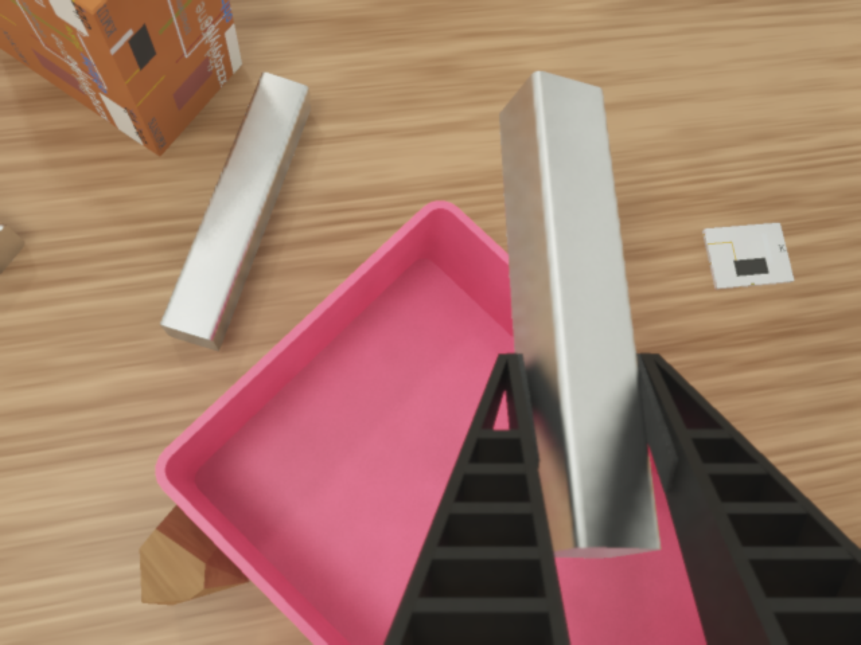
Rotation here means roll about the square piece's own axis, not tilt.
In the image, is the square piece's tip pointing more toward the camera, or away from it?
away

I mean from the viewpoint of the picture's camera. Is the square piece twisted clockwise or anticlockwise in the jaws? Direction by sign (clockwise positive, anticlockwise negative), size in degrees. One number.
23

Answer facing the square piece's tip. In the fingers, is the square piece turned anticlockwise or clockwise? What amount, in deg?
anticlockwise, 23°
